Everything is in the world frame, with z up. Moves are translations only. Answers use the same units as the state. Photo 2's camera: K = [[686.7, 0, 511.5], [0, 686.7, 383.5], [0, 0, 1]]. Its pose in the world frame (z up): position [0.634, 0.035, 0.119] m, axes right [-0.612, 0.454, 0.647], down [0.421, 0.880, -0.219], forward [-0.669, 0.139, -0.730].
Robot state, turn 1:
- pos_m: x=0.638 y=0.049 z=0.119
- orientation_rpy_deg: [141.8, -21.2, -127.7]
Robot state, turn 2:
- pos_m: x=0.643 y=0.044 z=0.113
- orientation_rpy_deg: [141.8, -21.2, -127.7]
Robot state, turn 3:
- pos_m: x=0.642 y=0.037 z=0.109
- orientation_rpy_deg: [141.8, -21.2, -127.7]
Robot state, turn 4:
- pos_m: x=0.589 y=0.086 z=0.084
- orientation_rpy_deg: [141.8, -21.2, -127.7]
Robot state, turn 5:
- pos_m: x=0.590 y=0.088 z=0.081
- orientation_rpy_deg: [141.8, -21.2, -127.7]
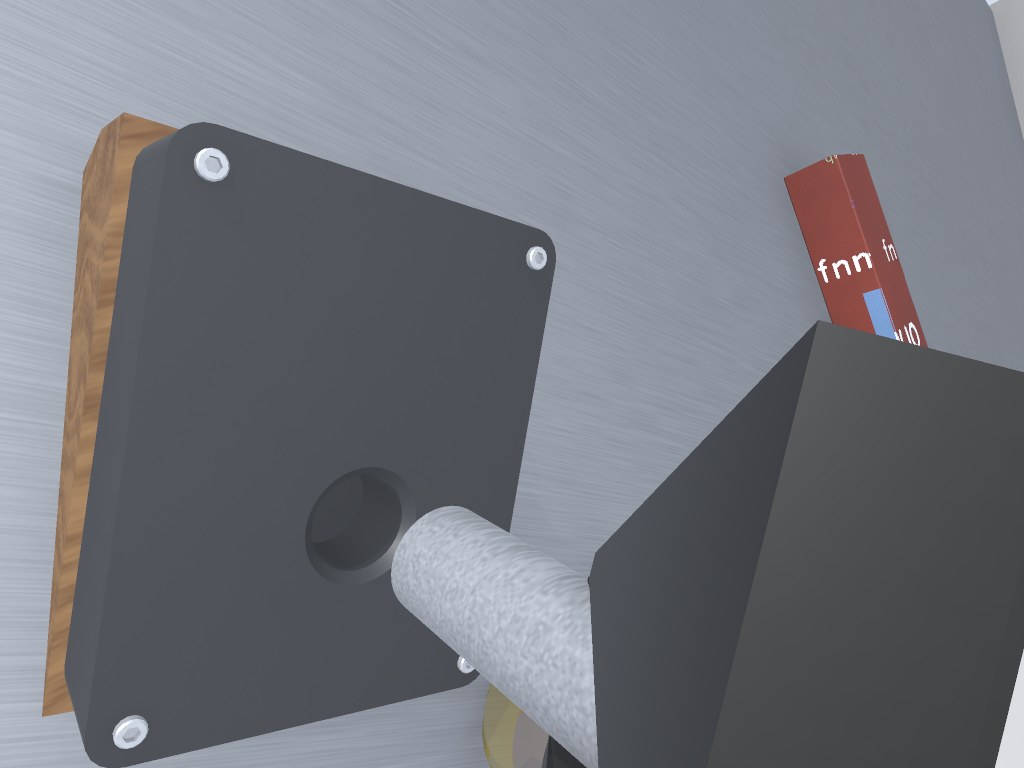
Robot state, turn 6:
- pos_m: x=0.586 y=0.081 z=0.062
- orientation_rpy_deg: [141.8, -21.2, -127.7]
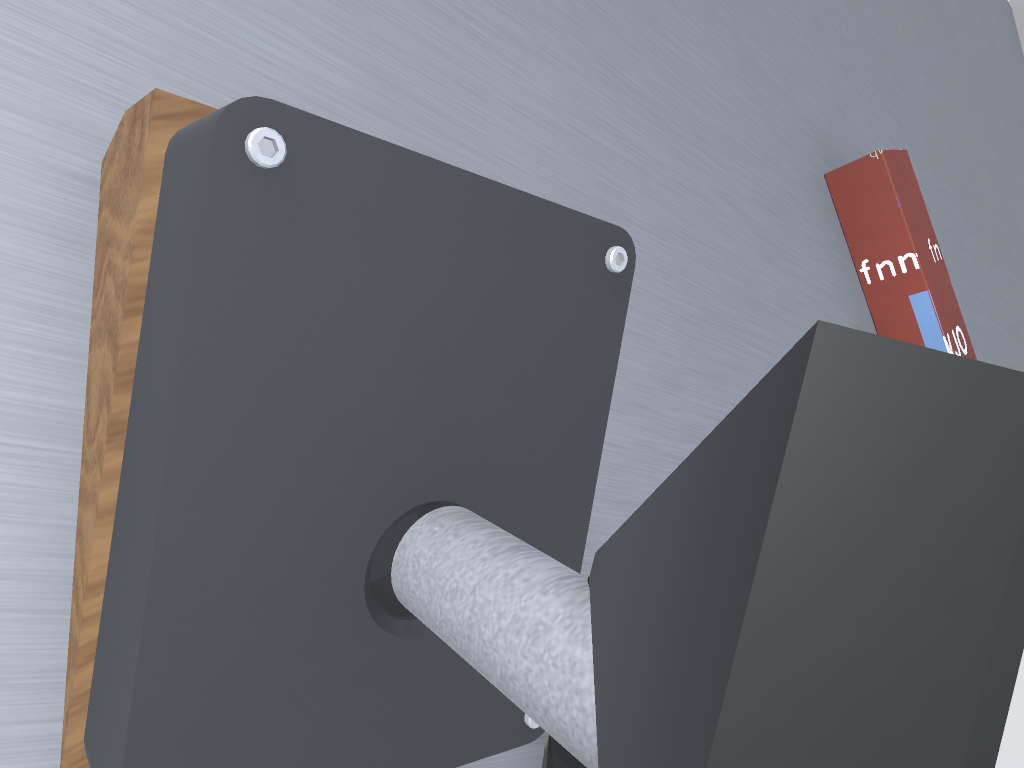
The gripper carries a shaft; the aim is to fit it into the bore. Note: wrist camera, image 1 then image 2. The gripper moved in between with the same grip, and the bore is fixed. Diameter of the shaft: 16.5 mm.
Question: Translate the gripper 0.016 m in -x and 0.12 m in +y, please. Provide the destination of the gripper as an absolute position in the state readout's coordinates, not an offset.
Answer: x=0.570 y=0.201 z=0.062
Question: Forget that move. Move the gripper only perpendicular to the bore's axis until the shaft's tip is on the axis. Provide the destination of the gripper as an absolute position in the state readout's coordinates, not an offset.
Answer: x=0.588 y=0.081 z=0.061
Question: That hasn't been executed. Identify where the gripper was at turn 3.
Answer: x=0.642 y=0.037 z=0.109
